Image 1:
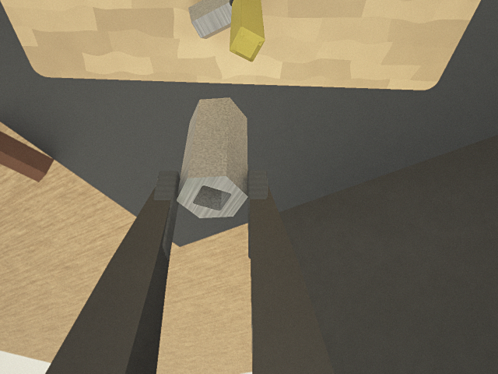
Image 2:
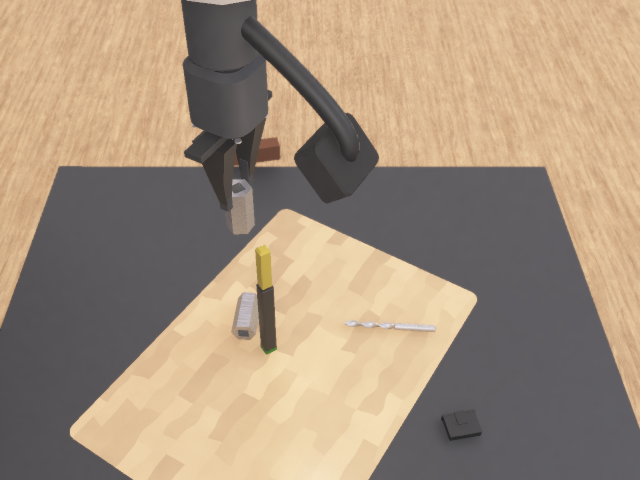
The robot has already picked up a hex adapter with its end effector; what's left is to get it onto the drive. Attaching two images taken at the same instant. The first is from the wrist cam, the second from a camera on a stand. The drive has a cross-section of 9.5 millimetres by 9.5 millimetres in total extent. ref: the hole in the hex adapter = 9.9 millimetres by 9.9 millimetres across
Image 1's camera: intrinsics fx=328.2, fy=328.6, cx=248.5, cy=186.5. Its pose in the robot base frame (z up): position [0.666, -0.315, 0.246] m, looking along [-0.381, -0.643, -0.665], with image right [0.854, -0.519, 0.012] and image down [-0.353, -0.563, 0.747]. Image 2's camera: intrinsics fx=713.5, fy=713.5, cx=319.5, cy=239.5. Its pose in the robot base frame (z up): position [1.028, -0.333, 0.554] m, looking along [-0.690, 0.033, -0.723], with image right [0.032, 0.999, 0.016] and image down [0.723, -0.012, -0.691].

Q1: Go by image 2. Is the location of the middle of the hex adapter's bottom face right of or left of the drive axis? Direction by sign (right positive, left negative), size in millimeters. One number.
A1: -16
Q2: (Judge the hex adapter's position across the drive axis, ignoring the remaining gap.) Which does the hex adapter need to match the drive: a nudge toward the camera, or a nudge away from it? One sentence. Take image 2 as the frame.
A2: It needs a nudge toward the camera.
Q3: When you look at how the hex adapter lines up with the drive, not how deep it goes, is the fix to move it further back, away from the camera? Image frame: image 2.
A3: No
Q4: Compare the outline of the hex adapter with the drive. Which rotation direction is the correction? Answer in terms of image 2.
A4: Clockwise
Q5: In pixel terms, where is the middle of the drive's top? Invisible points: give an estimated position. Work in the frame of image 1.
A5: (247, 47)
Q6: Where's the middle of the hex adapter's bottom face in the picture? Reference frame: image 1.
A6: (218, 119)
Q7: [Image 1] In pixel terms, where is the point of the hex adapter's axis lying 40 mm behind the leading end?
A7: (212, 195)
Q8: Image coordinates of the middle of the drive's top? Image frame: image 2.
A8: (262, 248)
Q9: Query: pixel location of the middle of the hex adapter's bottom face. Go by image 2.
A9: (240, 225)
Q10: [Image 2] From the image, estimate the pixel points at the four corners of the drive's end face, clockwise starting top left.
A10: (256, 247), (264, 243), (269, 249), (260, 253)
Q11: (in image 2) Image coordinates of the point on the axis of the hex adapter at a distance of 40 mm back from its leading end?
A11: (237, 189)
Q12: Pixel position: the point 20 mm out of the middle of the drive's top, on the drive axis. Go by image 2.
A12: (261, 231)
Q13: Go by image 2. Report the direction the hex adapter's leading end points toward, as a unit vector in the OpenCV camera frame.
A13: [-0.02, 0.69, 0.72]
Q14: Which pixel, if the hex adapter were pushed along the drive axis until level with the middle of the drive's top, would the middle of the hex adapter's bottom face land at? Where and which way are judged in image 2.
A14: (240, 226)
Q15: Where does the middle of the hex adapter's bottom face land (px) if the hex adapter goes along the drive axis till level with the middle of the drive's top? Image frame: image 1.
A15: (218, 117)
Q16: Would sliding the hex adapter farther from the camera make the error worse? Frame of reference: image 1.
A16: Yes
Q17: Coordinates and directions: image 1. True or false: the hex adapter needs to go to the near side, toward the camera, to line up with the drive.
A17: True
